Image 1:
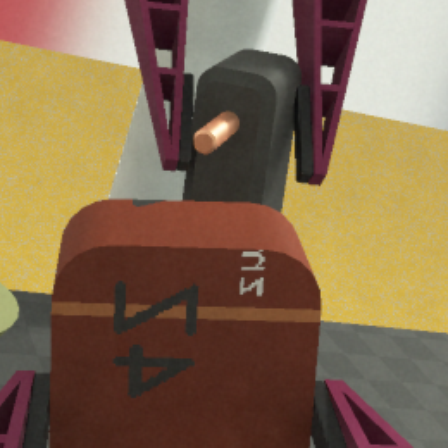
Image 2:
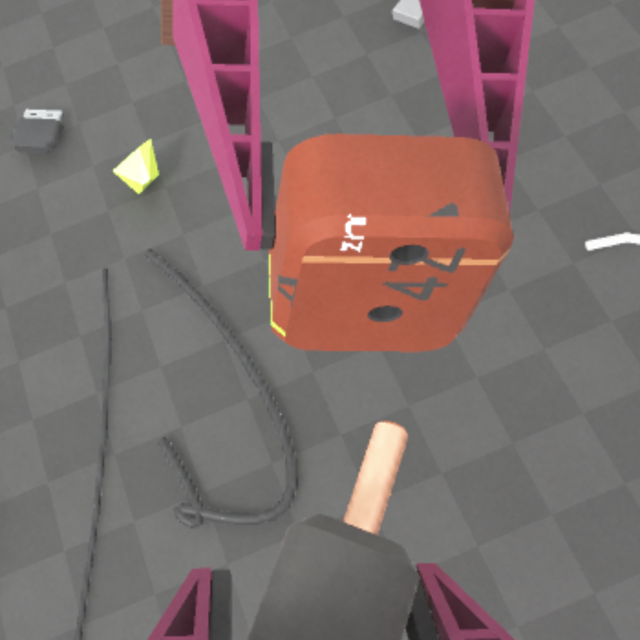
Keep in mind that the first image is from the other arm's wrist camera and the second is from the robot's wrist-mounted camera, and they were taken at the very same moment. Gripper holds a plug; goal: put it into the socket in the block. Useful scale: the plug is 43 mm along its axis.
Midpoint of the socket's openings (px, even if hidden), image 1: (170, 300)
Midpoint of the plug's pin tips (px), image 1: (197, 193)
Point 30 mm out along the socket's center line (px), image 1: (163, 216)
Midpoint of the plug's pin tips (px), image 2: (384, 451)
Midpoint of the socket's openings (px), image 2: (396, 286)
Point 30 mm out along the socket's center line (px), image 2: (418, 472)
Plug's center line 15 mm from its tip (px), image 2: (350, 556)
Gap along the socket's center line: 29 mm
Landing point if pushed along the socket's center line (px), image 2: (366, 269)
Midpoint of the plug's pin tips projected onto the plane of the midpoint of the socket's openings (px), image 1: (211, 270)

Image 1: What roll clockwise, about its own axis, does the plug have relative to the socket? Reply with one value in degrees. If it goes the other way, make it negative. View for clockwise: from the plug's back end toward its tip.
-4.2

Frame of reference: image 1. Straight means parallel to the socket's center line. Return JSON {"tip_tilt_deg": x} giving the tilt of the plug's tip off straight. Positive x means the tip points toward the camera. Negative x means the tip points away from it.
{"tip_tilt_deg": 7.1}

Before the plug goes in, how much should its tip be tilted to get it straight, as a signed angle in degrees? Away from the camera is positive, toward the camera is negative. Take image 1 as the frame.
+7.1°

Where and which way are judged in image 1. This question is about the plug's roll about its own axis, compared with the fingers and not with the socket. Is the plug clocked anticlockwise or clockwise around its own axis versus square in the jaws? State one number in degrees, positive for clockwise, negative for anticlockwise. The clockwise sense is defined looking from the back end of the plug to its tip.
-0.3

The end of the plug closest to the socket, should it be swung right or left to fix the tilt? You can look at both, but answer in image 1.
It should be swung right.

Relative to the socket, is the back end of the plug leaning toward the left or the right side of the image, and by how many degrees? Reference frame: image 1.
Toward the right side, 21.5 degrees

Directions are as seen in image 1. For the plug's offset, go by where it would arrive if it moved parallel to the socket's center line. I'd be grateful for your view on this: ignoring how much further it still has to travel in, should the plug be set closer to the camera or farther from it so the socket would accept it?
farther
